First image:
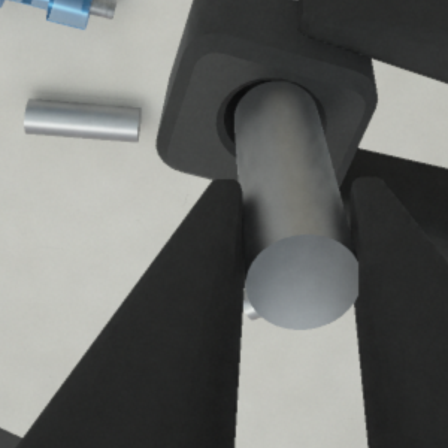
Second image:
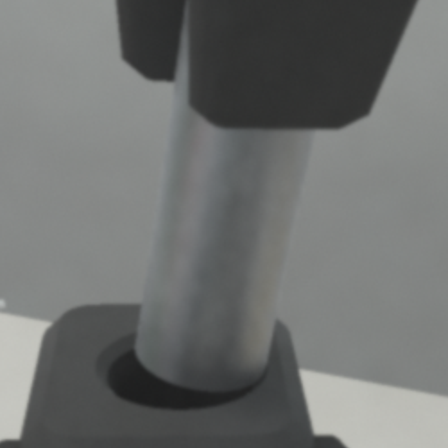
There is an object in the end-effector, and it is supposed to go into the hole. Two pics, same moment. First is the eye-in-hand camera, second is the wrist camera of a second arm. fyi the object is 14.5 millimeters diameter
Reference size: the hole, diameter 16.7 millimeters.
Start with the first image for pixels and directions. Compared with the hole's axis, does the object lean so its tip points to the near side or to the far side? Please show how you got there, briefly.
If it were straight, the object would be seen about 35° from end-on
It's seen about 27° from end-on
Its back end leans 35 - 27 = 8° to the near side, so its tip points to the far side
Final answer: Far side

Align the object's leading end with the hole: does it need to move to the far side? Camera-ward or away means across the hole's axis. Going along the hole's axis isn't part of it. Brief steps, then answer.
The first image: tip at [276, 119], hole at [271, 124]
The second image: tip at [200, 355], hole at [181, 364]
Let g be the gap along the axis, d the offset away from the first image's camera, and s the offset to the right in the first image
s ≈ 0.8 mm
In the first image it looks -0.9 mm out along the axis: 0.57 g + 0.82 d = -0.9
In the second image it looks 1.0 mm out along the axis: 0.87 g - 0.15 d - 0.46 s = 1.0
Solving: g = 1.2 mm, d = -2.0 mm
Final answer: Yes

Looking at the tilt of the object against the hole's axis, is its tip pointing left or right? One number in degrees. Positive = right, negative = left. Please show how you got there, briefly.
Tip at [276, 119]
30 mm back along its center line: [292, 216]
If it were straight, that would be at [274, 239]
The difference has a component of 17.2 px right
At about 7.08 px/mm, that's 17.2 / 7.08 = 2.4 mm
Its back end leans asin(2.4 / 30) = 5° that way, so its tip points left
Final answer: -5

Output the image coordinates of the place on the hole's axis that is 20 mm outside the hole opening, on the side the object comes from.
[269, 199]

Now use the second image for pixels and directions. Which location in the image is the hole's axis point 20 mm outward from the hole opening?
[179, 195]

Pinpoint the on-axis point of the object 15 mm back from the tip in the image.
[222, 232]

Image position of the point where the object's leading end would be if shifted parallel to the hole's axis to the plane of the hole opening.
[200, 365]

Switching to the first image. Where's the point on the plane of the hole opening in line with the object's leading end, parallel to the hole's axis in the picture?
[276, 115]
